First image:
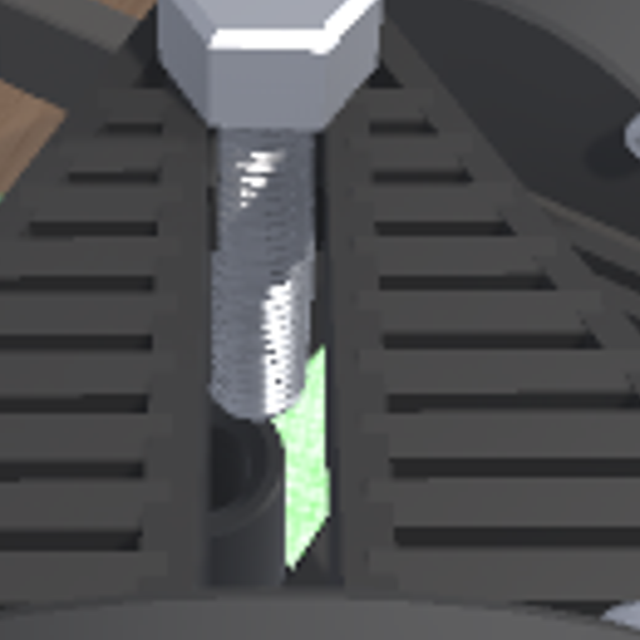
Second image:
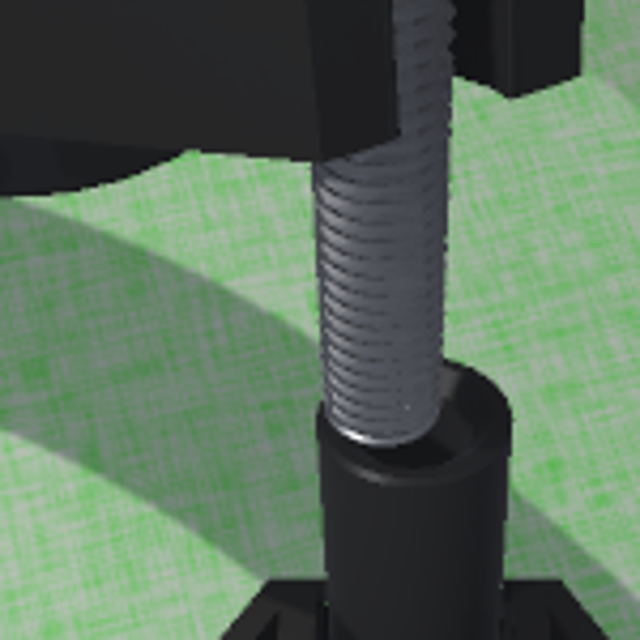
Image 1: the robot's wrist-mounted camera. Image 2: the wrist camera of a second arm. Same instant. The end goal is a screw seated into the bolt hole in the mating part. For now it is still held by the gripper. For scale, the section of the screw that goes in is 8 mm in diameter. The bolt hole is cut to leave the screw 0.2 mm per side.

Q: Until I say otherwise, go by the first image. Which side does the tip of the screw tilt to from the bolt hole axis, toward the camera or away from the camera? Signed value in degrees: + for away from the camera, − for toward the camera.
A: -4
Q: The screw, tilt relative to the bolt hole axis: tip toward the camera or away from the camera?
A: Toward
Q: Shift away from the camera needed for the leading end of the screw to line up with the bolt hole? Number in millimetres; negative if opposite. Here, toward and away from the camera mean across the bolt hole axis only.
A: -3.4
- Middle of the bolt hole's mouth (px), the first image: [198, 458]
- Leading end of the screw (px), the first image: [256, 382]
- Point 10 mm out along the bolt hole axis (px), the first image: [194, 389]
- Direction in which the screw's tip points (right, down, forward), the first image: [-0.03, 0.70, 0.71]
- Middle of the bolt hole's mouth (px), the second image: [414, 414]
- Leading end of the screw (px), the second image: [382, 406]
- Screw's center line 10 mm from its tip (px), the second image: [381, 287]
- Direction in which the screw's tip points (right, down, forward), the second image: [-0.01, 0.57, 0.82]
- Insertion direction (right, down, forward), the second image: [0.00, 0.62, 0.78]
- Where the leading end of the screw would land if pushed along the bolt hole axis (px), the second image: [383, 467]
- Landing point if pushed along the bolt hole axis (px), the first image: [257, 420]
